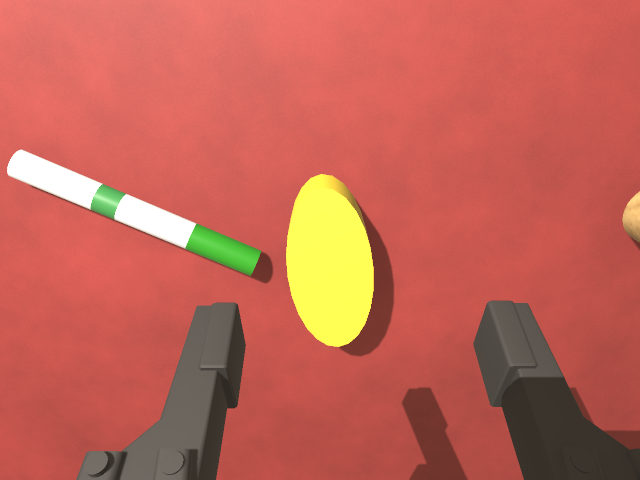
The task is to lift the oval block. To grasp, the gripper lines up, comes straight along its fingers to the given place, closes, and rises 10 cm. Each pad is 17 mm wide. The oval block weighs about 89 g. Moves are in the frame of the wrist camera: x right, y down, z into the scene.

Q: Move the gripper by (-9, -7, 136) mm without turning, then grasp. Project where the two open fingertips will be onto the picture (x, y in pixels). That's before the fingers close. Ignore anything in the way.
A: (264, 270) and (382, 269)

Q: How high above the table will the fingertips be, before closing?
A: 21 mm

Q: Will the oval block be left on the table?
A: No

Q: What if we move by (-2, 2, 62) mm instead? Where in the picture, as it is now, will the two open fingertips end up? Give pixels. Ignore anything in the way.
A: (262, 303) and (424, 302)

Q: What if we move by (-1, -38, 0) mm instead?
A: (239, 187) and (476, 185)

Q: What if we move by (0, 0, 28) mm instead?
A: (255, 310) and (451, 308)

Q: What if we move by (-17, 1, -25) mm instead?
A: (148, 348) and (438, 346)

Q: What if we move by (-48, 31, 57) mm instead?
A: (145, 377) and (310, 376)

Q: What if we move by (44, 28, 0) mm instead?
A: (398, 425) and (636, 424)
